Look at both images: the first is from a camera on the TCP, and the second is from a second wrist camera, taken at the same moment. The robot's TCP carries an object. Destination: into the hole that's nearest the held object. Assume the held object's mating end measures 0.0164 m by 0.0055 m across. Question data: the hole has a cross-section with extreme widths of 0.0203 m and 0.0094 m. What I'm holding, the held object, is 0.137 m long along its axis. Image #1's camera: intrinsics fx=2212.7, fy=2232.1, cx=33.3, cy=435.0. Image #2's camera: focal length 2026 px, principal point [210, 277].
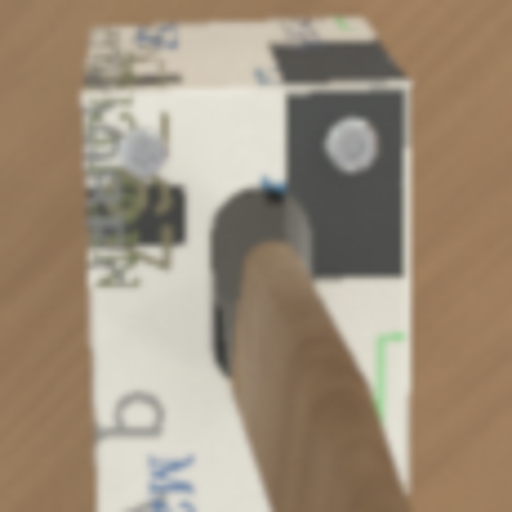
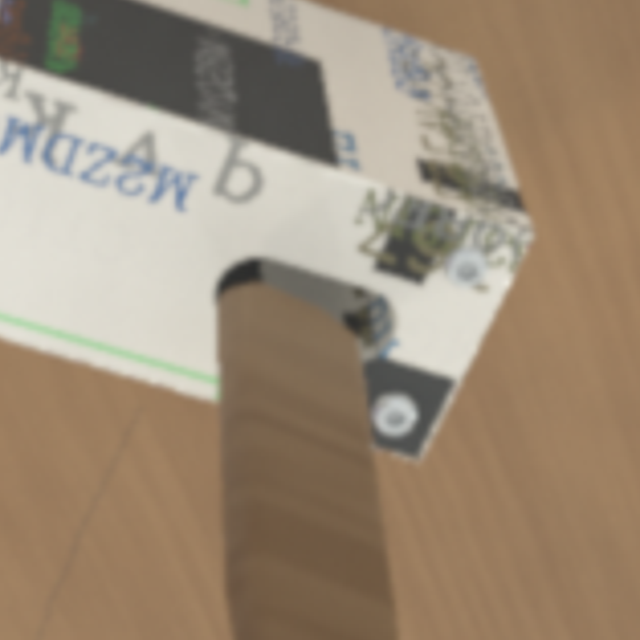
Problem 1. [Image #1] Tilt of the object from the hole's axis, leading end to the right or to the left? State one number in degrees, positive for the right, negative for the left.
-3
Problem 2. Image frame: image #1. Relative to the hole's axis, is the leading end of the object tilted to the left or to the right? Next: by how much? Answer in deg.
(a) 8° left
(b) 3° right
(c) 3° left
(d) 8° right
c
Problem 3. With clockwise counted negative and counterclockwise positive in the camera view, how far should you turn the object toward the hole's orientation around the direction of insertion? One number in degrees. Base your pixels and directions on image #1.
+8°
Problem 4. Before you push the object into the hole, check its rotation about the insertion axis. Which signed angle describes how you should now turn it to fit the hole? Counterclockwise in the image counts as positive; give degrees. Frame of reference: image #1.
+8°
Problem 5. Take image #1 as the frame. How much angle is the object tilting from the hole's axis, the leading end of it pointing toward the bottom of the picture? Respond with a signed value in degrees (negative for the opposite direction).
1
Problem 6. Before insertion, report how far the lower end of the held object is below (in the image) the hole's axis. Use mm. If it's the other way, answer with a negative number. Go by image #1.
2.3
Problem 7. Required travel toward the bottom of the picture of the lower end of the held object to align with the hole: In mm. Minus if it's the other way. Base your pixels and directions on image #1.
-2.3
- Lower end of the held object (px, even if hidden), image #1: [261, 316]
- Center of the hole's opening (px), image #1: [260, 290]
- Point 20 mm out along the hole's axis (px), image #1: [272, 347]
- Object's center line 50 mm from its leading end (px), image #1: [331, 480]
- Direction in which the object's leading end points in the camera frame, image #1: [-0.01, -0.29, 0.96]
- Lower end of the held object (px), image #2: [285, 307]
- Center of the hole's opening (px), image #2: [306, 310]
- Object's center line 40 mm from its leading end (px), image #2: [307, 554]
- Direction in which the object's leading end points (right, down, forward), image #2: [-0.02, -0.54, 0.84]
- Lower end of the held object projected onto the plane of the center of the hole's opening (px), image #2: [285, 304]
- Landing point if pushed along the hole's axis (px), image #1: [260, 314]
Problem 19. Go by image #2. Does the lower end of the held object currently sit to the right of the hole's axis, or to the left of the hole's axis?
Left
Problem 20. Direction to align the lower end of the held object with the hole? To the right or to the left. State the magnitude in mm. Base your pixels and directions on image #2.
Right, 2.1 mm
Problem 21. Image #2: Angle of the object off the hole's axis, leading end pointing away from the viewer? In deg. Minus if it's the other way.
-3
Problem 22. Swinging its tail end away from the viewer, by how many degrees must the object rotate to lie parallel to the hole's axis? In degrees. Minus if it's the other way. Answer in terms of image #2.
-3
